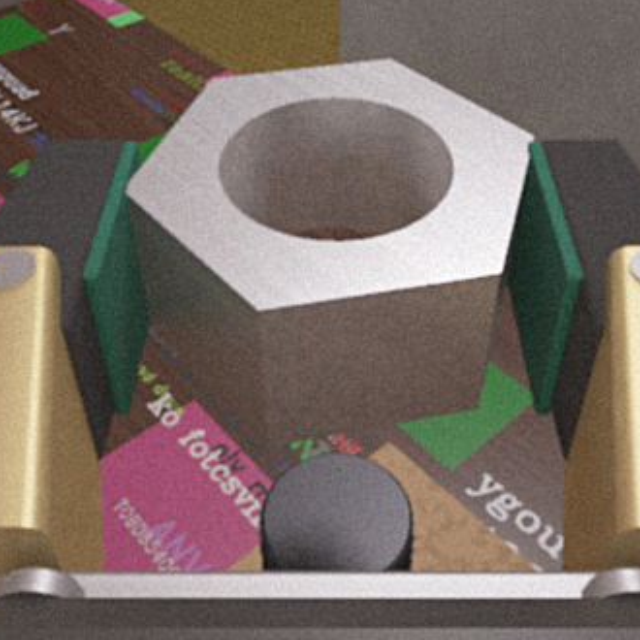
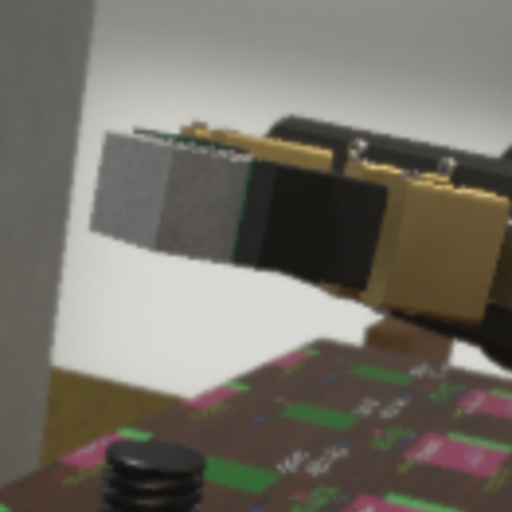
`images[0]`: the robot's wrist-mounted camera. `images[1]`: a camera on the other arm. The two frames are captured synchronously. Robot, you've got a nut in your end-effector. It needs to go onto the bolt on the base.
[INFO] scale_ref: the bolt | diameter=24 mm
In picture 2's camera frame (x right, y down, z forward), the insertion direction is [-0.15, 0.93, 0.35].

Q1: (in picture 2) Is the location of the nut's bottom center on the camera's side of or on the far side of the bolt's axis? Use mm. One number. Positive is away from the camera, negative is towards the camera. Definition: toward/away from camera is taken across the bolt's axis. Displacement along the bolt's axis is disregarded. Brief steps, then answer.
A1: Picture 2: bottom at [189, 249], bolt at [157, 452]
Picture 1: bottom at [335, 296], bolt at [336, 514]
Let g be the gap along the axis, d the offset away from picture 2's camera, and s the offset to the right in picture 2
s ≈ 0.3 mm
In picture 2 it looks 43.4 mm out along the axis: 0.97 g + 0.26 d = 43.4
In picture 1 it looks 0.0 mm across the axis (right is positive): 0.87 d - 0.5 s = 0.0
Solving: g = 44.7 mm, d = 0.2 mm
Answer: 0.2
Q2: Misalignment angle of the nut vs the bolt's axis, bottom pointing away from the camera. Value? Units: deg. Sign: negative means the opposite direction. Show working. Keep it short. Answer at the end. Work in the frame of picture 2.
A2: If it were straight, the nut would be seen about 83° from end-on
It's seen about 84° from end-on
Its top leans 84 - 83 = 1° away from the camera, so its bottom points towards the camera
Answer: -1
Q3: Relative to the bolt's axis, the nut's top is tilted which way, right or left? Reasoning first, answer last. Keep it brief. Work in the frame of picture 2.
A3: Bottom at [189, 249]
20 mm back along its center line: [208, 152]
If it were straight, that would be at [204, 152]
The difference has a component of 3.7 px right
At about 4.79 px/mm, that's 3.7 / 4.79 = 0.8 mm
Its top leans asin(0.8 / 20) = 2° that way, so its bottom points left
Answer: right
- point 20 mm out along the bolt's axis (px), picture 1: [336, 428]
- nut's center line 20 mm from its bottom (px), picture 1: [336, 165]
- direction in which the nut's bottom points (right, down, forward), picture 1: [0.00, 0.79, 0.61]
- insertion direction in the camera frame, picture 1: [0.01, 0.82, 0.58]
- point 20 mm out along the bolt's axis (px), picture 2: [170, 364]
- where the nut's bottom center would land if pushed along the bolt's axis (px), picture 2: [158, 452]
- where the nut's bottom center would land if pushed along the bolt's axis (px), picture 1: [336, 516]
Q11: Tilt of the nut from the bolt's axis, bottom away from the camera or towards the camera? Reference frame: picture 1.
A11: away
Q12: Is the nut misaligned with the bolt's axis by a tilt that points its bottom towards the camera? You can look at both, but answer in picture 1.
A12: no
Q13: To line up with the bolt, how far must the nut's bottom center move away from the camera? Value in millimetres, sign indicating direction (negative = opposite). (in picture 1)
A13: 0.4
